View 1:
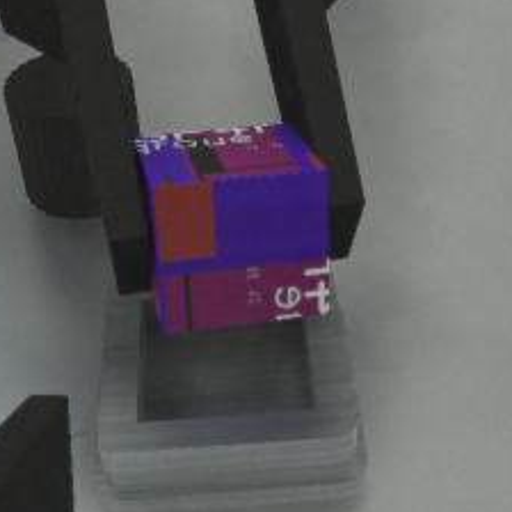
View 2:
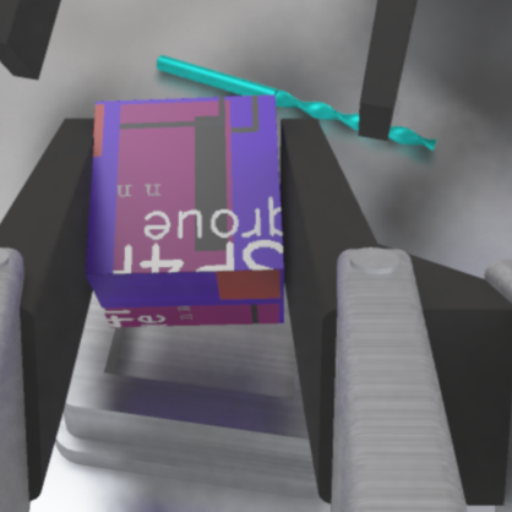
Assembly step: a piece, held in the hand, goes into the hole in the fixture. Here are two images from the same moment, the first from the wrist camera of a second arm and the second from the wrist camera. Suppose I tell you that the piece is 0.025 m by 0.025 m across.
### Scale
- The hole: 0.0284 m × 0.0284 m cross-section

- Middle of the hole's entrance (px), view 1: (224, 351)
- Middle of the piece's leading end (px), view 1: (233, 290)
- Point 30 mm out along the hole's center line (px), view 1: (211, 208)
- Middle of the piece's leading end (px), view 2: (196, 243)
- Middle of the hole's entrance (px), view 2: (210, 306)
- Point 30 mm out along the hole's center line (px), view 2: (210, 176)
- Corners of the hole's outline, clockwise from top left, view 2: (141, 227), (306, 247), (292, 398), (103, 372)
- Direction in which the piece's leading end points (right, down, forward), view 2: [0.08, 0.54, 0.84]
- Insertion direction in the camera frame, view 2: [0.01, 0.77, 0.63]
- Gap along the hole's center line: 14 mm
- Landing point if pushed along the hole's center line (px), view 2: (197, 300)
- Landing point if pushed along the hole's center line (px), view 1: (237, 353)

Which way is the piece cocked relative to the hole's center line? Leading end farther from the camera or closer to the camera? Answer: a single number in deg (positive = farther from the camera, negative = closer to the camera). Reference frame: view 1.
-18

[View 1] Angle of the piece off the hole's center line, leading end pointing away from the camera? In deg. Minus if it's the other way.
-18

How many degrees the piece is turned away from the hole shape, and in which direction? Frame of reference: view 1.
8° counterclockwise

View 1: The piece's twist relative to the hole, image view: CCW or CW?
CCW

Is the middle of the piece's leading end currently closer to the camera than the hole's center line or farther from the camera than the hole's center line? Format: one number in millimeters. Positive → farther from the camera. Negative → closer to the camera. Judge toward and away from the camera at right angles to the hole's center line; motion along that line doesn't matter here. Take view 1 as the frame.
-1

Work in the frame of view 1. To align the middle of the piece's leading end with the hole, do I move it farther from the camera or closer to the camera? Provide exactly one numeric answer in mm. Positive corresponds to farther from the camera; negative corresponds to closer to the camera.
1

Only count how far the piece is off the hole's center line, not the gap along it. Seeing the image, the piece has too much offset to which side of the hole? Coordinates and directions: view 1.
The right

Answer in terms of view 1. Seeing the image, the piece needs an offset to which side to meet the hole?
The left

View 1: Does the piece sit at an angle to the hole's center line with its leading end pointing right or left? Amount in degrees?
1° left
